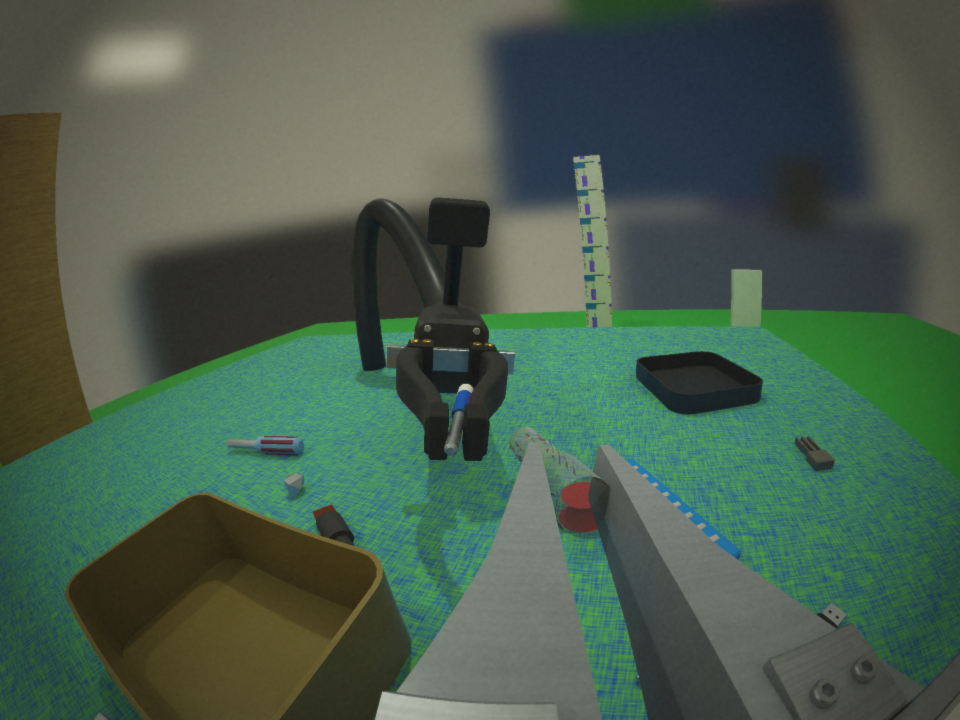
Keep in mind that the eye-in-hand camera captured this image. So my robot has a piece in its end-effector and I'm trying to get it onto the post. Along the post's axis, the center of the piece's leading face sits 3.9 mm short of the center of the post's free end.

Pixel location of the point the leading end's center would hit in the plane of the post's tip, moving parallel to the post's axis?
[523, 436]

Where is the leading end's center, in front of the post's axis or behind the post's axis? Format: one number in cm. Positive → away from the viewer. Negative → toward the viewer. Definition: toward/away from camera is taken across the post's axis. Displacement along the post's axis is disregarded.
-0.88

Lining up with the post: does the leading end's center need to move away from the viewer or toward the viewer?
away

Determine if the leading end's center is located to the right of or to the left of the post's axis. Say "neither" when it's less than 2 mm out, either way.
right

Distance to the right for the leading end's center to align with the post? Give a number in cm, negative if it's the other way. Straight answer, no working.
-2.68

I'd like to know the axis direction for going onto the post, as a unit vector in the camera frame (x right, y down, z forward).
[0.05, -0.25, 0.97]

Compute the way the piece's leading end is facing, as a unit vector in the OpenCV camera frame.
[-0.16, -0.07, 0.99]

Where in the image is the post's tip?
[450, 451]

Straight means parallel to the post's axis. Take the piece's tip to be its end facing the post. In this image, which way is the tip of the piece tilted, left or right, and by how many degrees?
Left, 11 degrees

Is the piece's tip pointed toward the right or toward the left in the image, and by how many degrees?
Toward the left, 11°

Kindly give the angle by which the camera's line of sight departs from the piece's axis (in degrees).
23°

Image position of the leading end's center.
[523, 441]

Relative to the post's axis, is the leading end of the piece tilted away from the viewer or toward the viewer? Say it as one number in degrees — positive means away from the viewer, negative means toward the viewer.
11

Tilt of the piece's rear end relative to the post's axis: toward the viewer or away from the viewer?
toward
